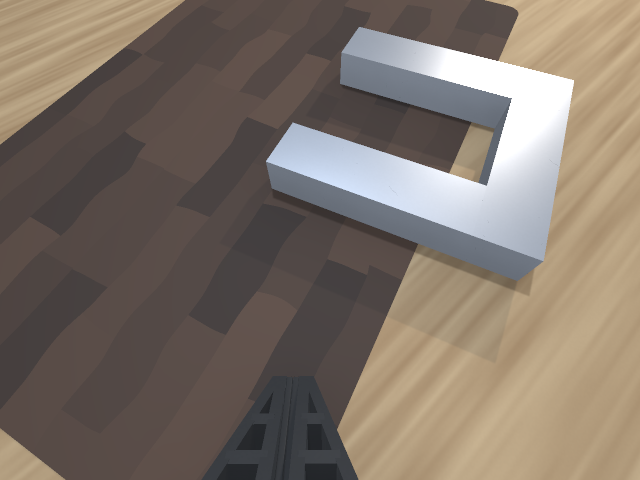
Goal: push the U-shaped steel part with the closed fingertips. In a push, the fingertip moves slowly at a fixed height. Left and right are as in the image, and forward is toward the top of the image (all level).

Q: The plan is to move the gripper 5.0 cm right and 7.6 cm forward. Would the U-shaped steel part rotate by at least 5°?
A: No.
